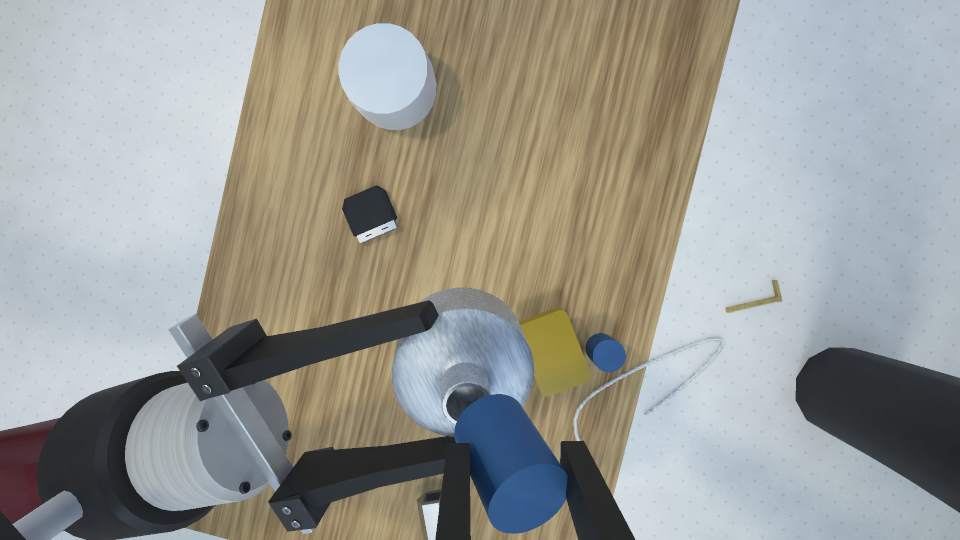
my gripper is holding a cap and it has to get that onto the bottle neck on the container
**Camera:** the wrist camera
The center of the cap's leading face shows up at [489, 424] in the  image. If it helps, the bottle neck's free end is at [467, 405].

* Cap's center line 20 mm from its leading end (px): [513, 468]
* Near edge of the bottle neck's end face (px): [463, 382]
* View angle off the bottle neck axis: 32°
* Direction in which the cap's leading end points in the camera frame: [-0.33, -0.37, 0.87]
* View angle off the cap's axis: 45°
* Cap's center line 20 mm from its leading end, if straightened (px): [496, 465]
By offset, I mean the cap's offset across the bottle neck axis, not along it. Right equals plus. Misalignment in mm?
6.5 mm
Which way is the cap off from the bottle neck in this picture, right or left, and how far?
Right, 6.5 mm
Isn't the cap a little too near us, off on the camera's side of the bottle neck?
No
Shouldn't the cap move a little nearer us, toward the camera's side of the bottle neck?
Yes
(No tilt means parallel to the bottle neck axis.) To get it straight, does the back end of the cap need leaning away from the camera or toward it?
Toward the camera
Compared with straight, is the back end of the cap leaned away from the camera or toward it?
Away from the camera
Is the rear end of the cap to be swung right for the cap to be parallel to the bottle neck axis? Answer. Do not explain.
No
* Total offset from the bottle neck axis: 6.6 mm
